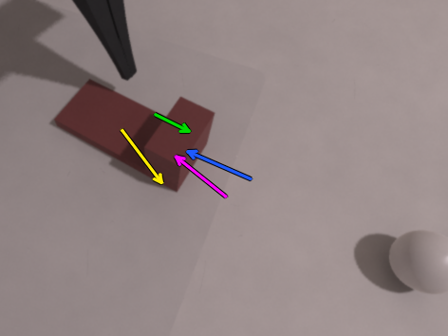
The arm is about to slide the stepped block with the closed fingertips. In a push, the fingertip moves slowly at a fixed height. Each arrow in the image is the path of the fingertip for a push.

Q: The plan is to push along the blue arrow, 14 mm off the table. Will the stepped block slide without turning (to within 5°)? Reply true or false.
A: true
